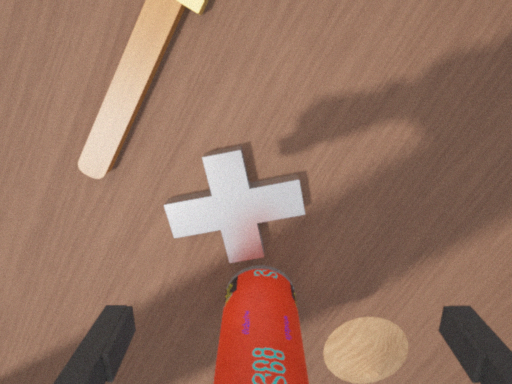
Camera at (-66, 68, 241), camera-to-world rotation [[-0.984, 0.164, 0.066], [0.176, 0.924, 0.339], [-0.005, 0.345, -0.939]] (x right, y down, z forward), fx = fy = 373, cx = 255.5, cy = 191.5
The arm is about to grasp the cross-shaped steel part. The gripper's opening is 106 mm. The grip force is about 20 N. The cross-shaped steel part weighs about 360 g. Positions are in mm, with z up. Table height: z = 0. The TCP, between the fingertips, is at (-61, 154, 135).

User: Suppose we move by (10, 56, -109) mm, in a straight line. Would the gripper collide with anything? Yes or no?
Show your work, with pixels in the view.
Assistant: Path of the gripper's tip: (287, 317) to (273, 280)
Height above the table: 135 mm to 26 mm
Nothing is in the way.
Answer: No

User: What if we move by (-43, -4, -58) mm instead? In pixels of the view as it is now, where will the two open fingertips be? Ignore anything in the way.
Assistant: (255, 219) and (476, 219)

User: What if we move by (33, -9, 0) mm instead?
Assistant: (34, 310) and (341, 310)
